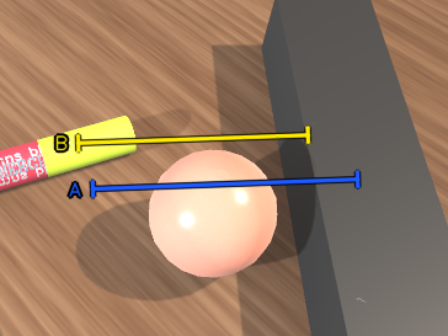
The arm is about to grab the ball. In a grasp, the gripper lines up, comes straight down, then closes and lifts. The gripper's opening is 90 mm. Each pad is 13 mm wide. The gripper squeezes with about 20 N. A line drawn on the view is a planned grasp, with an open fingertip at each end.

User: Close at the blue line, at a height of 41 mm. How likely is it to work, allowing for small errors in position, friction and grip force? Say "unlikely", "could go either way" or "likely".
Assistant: unlikely
